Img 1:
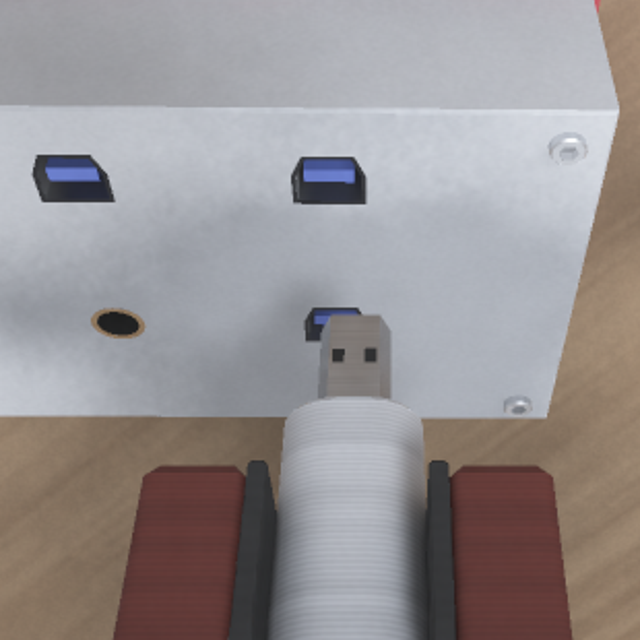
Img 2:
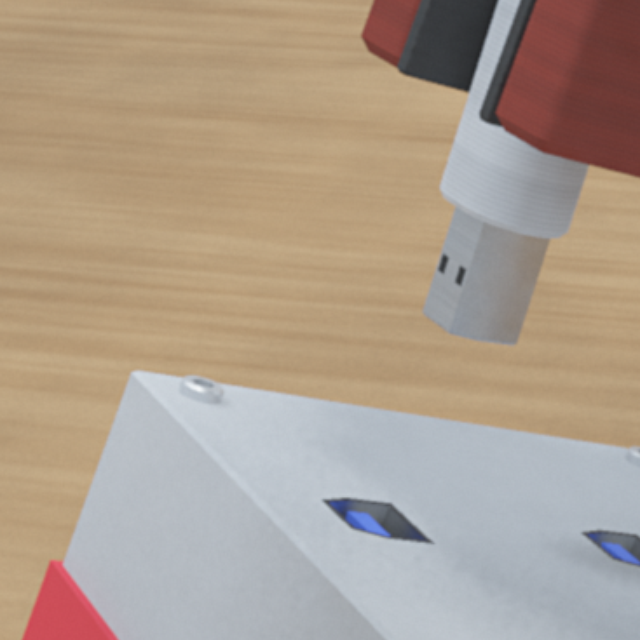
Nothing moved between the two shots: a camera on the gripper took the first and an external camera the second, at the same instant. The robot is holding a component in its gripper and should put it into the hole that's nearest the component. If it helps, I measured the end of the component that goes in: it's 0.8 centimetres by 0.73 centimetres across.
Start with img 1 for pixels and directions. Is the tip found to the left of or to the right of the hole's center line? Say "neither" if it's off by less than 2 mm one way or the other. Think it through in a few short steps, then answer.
Tip at (356, 332), hole at (328, 180)
Gap along the axis ≈ 19.3 mm
Pushed straight in, it lands at (360, 207)
Its miss has a component of 32.7 px to the right
Scale that way ≈ 7.83 px/mm
Offset = 32.7 / 7.83 = 4.2 mm
=> right
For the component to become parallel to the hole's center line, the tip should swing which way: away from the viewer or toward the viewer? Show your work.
Tip at (356, 332)
30 mm back along its center line: (349, 594)
If it were straight, that would be at (348, 600)
The difference has a component of 5.7 px toward the viewer
At about 4.02 px/mm, that's 5.7 / 4.02 = 1.4 mm
Its back end leans asin(1.4 / 30) = 3° that way, so its tip points away from the viewer
=> toward
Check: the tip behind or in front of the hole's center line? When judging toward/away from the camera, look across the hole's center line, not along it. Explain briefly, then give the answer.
Img 1: tip at (356, 332), hole at (328, 180)
Img 2: tip at (465, 328), hole at (374, 518)
Let g be the gap along the axis, d the offset away from img 1's camera, and s the offset to the right in img 1
s ≈ 4.2 mm
In img 1 it looks 17.4 mm out along the axis: 0.74 g + 0.67 d - 0.02 s = 17.4
In img 2 it looks 2.0 mm across the axis (right is positive): 0.86 d - 0.51 s = 2.0
Solving: g = 19.3 mm, d = 4.8 mm
=> behind
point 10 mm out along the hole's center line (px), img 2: (409, 423)
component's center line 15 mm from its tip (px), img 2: (511, 186)
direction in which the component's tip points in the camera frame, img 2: [-0.31, 0.95, 0.08]
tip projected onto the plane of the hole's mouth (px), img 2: (400, 507)
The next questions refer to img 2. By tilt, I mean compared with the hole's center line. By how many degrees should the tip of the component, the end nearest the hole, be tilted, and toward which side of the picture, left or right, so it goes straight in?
2° to the left
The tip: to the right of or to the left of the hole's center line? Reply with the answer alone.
right
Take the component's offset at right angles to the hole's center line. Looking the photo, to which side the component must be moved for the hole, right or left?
Left
